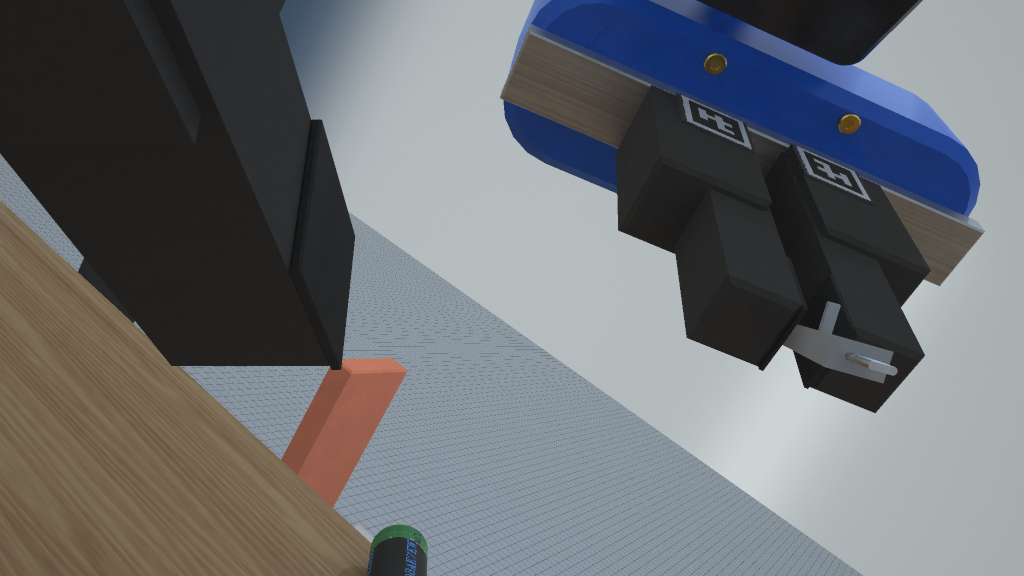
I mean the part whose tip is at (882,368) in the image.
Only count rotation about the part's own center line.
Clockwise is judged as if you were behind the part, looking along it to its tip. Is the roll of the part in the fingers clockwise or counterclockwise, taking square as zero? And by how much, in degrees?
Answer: clockwise, 6.0 degrees

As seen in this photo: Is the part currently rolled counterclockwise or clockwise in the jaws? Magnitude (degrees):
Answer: counterclockwise, 6.0 degrees

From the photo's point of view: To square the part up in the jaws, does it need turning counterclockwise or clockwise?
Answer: clockwise
